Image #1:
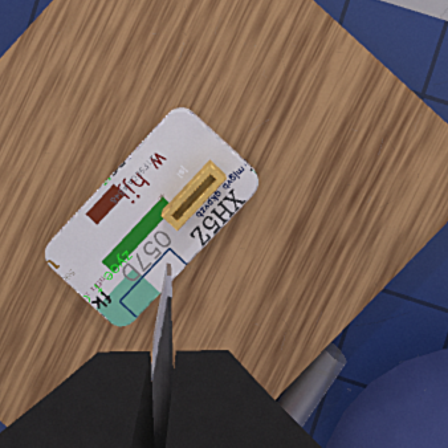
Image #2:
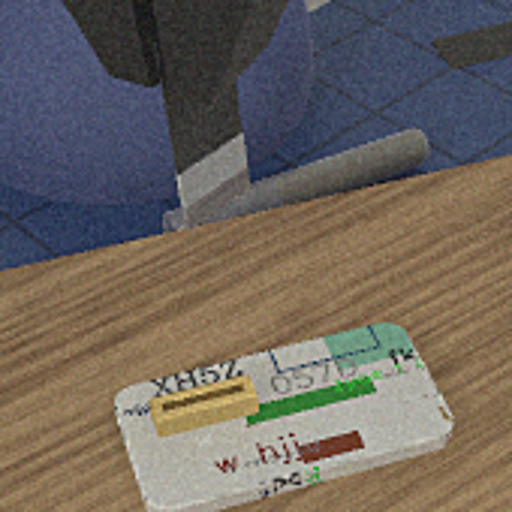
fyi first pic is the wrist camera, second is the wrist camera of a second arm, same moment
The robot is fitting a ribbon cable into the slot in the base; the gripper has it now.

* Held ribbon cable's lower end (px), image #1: (161, 301)
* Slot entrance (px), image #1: (193, 198)
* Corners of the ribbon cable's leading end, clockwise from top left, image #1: (166, 263), (171, 263), (157, 338), (152, 338)
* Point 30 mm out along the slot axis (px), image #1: (191, 246)
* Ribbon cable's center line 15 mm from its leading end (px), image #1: (161, 362)
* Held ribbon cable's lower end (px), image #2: (218, 208)
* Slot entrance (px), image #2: (202, 396)
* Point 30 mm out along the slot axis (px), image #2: (184, 274)
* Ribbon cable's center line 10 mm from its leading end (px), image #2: (210, 152)
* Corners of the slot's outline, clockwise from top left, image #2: (160, 402), (241, 382), (244, 389), (163, 410)
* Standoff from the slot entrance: 42.3 mm
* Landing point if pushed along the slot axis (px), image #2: (238, 389)
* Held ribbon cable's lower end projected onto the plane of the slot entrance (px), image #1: (175, 214)
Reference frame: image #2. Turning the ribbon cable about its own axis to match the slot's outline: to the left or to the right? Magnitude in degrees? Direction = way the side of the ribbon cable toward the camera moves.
33 degrees left
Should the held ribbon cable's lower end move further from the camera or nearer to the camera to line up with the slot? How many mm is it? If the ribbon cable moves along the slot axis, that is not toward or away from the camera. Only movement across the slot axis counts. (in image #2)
0.7 mm nearer
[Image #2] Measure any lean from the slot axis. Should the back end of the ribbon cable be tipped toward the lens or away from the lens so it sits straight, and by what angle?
Toward the lens, 6°
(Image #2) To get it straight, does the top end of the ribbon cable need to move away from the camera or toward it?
Toward
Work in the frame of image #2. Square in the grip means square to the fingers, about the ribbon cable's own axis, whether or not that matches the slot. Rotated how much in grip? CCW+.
-12°
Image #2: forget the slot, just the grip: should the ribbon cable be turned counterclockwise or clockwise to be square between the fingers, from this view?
counterclockwise
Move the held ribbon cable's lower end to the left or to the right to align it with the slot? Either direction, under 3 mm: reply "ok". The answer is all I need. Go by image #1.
Right
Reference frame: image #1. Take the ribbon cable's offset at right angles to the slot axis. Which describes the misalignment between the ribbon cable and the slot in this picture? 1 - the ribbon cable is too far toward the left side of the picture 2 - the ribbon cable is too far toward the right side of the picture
1
